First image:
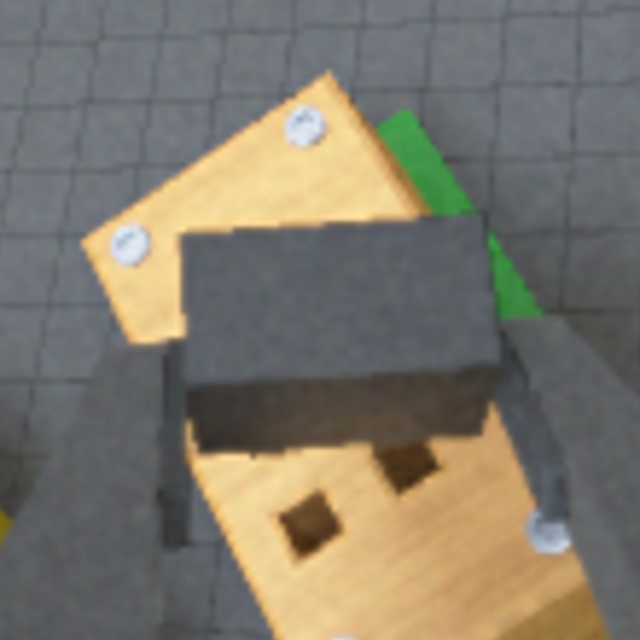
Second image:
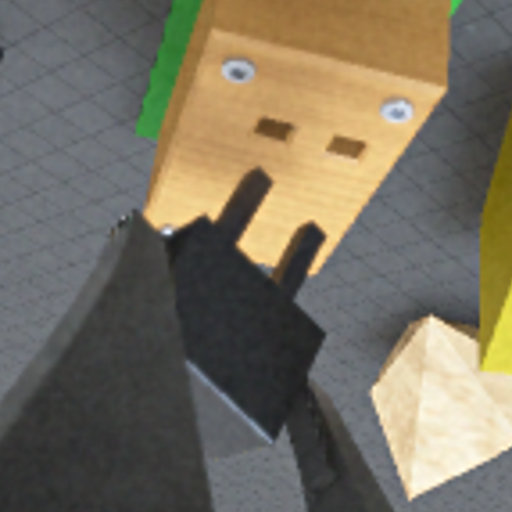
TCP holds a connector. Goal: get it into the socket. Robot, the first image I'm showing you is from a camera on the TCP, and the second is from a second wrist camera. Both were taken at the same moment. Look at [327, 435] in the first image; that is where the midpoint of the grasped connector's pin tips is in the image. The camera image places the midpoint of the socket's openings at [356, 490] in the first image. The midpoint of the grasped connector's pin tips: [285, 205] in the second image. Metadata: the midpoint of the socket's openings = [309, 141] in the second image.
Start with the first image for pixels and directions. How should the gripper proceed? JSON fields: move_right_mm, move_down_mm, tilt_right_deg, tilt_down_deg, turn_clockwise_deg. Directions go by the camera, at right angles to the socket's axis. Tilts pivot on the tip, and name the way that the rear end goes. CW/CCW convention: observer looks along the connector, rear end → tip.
{"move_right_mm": -1.0, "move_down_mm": 2.7, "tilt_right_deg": -21, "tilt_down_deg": 1, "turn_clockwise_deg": -24}
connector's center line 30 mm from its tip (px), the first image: [336, 329]
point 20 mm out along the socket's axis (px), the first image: [286, 440]
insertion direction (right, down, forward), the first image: [0.36, 0.42, 0.83]
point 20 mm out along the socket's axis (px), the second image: [296, 253]
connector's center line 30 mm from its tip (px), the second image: [203, 349]
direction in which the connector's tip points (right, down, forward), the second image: [0.43, -0.62, 0.66]
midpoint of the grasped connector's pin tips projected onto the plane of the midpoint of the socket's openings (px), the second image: [293, 144]
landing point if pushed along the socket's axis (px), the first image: [364, 463]
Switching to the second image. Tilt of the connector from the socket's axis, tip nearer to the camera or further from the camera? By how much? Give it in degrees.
further, 14 degrees
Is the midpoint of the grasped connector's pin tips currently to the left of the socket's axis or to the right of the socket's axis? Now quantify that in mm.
left, 2.5 mm
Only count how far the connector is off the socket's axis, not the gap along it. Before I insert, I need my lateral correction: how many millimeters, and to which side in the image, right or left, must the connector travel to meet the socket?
2.5 mm, right
